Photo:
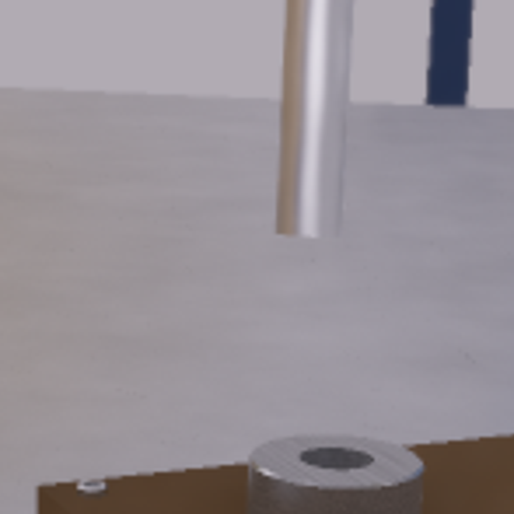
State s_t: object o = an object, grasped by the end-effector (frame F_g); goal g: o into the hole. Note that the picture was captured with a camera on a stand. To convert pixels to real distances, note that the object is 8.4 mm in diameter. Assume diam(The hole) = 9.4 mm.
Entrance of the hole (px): (336, 458)
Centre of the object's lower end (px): (308, 234)
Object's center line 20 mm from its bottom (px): (316, 71)
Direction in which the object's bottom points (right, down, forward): [-0.05, 0.99, 0.13]
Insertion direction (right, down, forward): [-0.04, 0.97, 0.25]
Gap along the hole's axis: 27.7 mm
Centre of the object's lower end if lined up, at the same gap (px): (346, 241)
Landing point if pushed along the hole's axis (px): (298, 449)
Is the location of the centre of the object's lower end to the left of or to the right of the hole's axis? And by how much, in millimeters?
Left, 4.8 mm
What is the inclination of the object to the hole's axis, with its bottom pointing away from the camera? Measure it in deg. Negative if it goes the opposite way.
-7
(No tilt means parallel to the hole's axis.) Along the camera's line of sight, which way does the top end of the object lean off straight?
Away from the camera
